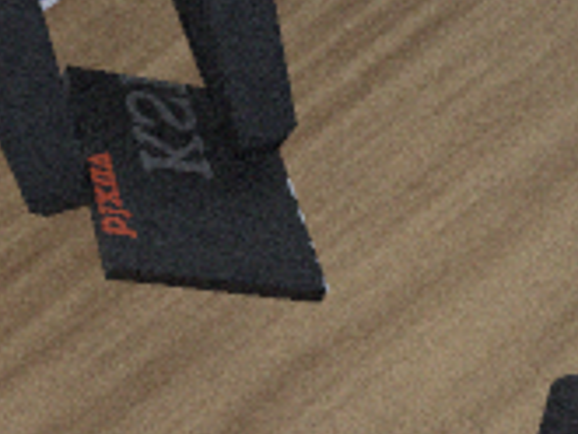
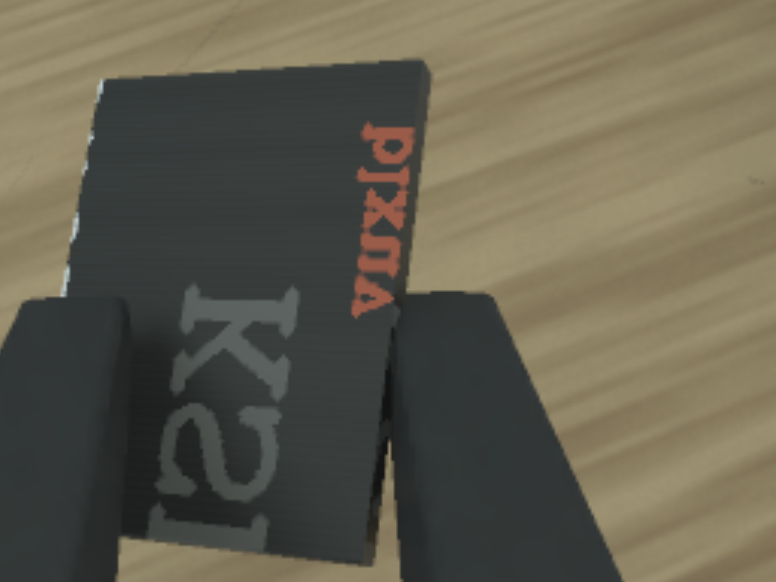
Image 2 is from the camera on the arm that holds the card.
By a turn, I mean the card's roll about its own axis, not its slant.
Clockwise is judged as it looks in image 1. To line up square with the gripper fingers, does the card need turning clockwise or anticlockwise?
Anticlockwise
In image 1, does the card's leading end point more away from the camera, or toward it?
Toward
